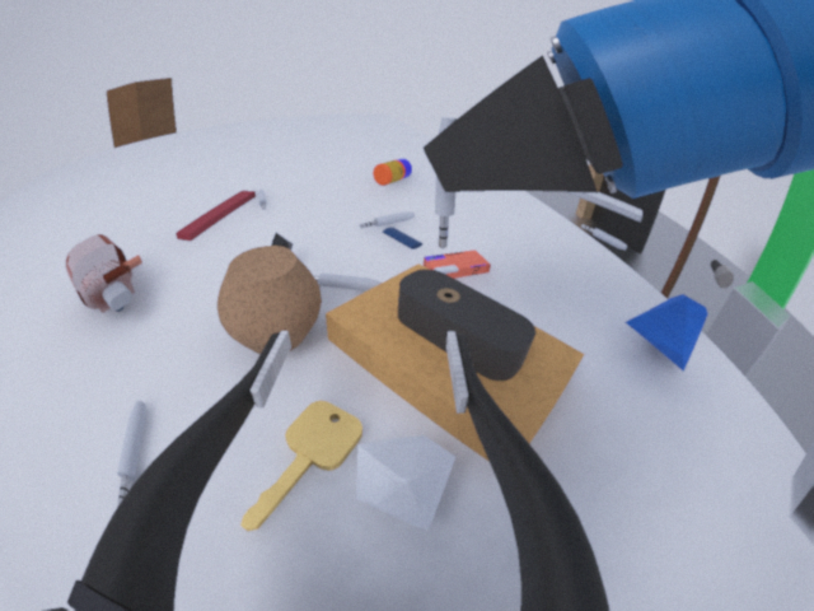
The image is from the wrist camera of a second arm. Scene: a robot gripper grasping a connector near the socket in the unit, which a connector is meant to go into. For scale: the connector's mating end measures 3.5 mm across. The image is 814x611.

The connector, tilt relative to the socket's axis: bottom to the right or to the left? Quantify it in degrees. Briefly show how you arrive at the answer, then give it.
Bottom at (442, 247)
30 mm back along its center line: (446, 169)
If it were straight, that would be at (453, 170)
The difference has a component of 6.6 px to the left
At about 2.95 px/mm, that's 6.6 / 2.95 = 2.2 mm
Its back end leans asin(2.2 / 30) = 4° that way, so its bottom points to the right
So: 4° right

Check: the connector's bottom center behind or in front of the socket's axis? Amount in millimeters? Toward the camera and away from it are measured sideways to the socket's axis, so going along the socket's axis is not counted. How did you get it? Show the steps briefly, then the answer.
Bottom at (442, 247), socket at (448, 295)
Gap along the axis ≈ 19.7 mm
Pushed straight in, it lands at (436, 289)
Its miss has a component of 3.7 px away from the viewer
Scale that way ≈ 1.42 px/mm
Offset = 3.7 / 1.42 = 2.6 mm
So: 2.6 mm behind

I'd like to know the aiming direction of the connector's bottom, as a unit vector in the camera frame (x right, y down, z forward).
[0.00, 0.79, 0.61]

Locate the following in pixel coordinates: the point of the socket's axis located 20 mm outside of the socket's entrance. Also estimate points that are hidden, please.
(456, 251)

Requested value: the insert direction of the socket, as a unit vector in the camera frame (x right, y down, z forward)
[-0.08, 0.79, 0.61]

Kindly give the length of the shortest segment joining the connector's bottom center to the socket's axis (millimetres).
5.9

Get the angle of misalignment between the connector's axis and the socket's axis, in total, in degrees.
4
